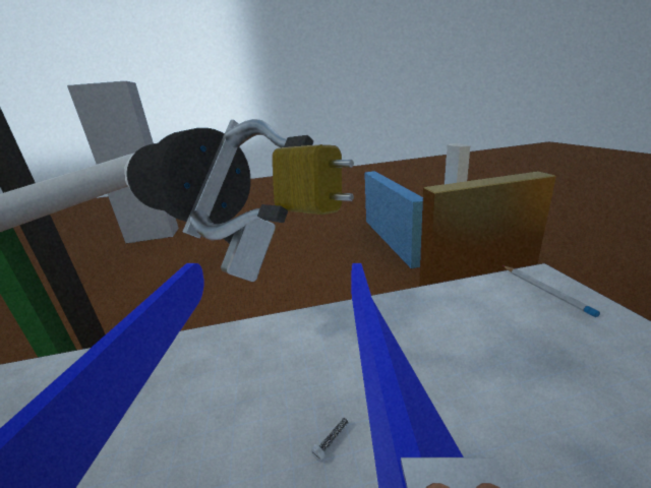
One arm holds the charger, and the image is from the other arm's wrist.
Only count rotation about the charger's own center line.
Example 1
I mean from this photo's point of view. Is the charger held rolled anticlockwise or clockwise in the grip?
anticlockwise
